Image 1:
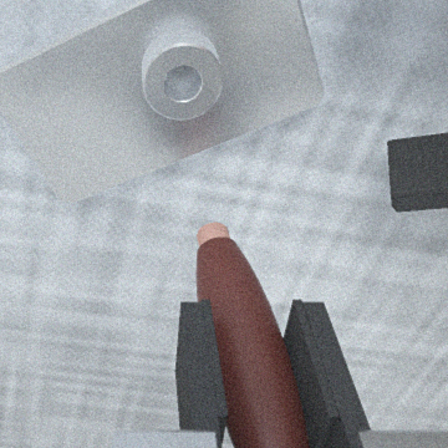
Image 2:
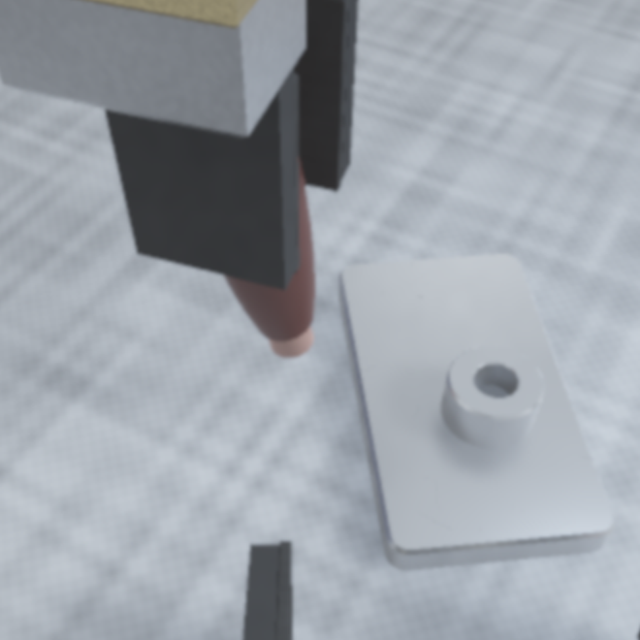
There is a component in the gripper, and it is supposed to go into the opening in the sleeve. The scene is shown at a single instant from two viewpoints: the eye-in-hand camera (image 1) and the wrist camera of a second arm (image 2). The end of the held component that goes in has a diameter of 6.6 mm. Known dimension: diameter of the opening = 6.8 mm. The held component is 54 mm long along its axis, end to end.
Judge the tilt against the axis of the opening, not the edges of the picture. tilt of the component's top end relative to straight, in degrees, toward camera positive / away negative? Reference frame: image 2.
+4.5°
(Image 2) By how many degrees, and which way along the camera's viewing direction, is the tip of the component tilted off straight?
4.5° away from the camera
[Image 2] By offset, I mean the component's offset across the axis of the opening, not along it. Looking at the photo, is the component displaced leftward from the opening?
Yes
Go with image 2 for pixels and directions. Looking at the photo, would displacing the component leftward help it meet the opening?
No
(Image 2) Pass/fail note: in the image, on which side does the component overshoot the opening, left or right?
Left
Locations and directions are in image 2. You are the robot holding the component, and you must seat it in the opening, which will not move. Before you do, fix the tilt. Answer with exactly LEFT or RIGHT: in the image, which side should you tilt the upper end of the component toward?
RIGHT
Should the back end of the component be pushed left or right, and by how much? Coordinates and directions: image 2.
Right, 9.5°
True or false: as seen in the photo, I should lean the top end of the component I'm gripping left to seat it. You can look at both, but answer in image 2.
False
